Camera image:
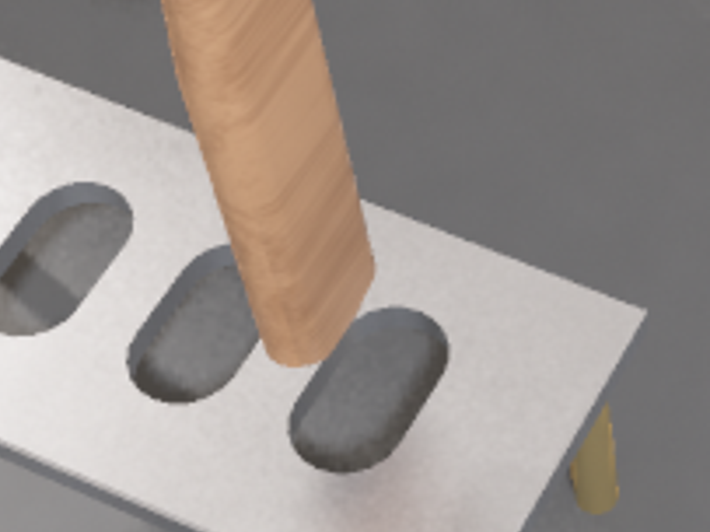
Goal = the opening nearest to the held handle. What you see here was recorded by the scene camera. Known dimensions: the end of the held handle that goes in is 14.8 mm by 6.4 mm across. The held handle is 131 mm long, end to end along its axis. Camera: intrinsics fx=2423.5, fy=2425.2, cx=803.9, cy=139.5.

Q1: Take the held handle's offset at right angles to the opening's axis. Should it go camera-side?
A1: Yes.
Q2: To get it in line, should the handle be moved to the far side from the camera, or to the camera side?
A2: To the camera side, 1.0 mm.
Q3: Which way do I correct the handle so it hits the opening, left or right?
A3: right
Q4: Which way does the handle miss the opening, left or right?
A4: left
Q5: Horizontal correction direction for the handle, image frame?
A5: right
